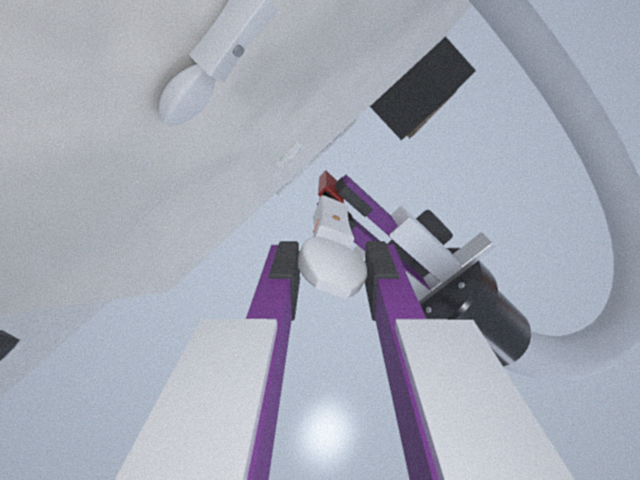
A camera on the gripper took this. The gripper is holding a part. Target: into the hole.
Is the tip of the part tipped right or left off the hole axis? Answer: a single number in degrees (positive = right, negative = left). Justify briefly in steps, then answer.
Tip at (329, 201)
50 mm back along its center line: (331, 232)
If it were straight, that would be at (331, 232)
The difference has a component of 0.0 px right
At about 1.96 px/mm, that's 0.0 / 1.96 = 0.0 mm
Its tail end leans asin(0.0 / 50) = 0° that way
Answer: 0

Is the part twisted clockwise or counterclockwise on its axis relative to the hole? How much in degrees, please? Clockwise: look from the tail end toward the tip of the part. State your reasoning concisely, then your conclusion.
Across its tip, its midline runs from (320, 198) to (339, 205)
Matched to the hole, that would run from (322, 194) to (337, 208)
So it's rolled about 22° counterclockwise
Answer: counterclockwise, 22°

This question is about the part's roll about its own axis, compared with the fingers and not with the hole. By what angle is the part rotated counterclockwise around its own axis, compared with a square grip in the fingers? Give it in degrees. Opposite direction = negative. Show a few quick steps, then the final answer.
Across its tip, its midline runs from (320, 198) to (339, 205)
Square in the fingers, that would run from (319, 201) to (340, 201)
So it's rolled about 22° clockwise
Answer: -22

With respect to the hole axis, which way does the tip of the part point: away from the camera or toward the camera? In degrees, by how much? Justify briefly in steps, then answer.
Tip at (329, 201)
50 mm back along its center line: (331, 232)
If it were straight, that would be at (331, 232)
The difference has a component of 0.0 px away from the camera
At about 1.8 px/mm, that's 0.0 / 1.8 = 0.0 mm
Its tail end leans asin(0.0 / 50) = 0° that way
Answer: 0°

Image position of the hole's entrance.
(331, 199)

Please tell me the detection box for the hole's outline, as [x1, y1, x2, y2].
[322, 190, 340, 207]

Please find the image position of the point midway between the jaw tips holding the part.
(332, 261)

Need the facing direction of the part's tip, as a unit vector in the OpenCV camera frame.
[0.01, -0.42, 0.91]

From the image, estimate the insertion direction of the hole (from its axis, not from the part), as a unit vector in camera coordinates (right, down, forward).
[0.01, -0.42, 0.91]

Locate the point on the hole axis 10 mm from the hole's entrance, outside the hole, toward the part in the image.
(331, 203)

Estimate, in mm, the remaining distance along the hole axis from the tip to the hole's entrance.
10.5 mm

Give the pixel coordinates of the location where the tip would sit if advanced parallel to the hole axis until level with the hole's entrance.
(329, 196)
